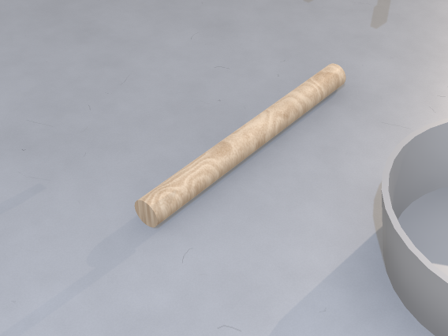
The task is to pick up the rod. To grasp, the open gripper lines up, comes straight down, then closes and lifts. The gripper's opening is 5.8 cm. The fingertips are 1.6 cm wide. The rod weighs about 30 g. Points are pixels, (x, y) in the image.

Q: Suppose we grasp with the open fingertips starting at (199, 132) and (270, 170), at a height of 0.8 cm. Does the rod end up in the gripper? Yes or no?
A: Yes
